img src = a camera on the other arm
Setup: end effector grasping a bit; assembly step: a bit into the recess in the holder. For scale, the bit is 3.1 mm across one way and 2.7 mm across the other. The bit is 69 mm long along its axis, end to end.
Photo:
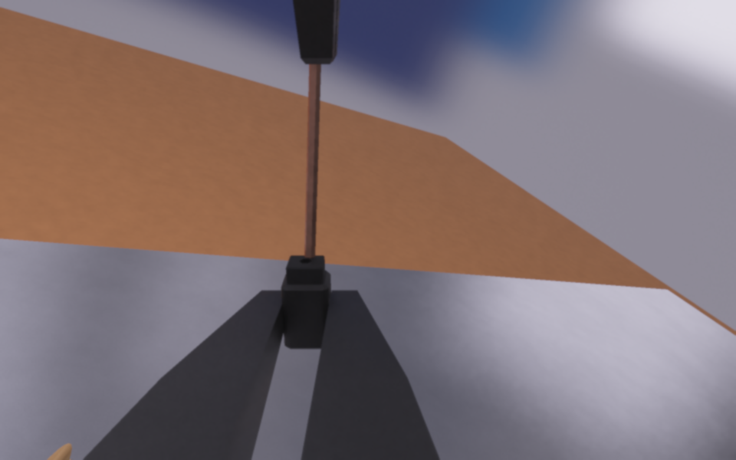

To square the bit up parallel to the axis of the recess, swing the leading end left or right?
right
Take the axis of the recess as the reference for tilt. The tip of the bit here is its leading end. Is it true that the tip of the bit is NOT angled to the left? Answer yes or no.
no
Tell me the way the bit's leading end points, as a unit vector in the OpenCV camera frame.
[-0.06, 0.96, 0.28]
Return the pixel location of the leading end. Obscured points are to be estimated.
(309, 256)
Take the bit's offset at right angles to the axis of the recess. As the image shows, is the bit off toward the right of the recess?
Yes
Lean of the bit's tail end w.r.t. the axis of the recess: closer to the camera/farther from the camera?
farther
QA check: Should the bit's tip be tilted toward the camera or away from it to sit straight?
The tip should be tilted 3° away from the camera.
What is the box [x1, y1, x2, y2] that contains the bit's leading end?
[304, 255, 315, 258]
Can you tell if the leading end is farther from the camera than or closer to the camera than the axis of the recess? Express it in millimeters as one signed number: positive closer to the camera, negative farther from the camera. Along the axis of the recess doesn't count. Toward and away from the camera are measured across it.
-0.2
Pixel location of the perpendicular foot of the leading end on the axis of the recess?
(305, 257)
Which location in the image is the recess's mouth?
(305, 261)
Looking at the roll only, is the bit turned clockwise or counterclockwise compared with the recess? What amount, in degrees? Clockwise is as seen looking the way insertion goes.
Hard to tell from this view: somewhere between 29 degrees clockwise and 12 degrees counterclockwise. I'd look again from closer, or from another side.
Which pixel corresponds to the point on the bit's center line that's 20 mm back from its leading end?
(311, 183)
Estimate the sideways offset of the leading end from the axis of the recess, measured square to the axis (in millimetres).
1.2
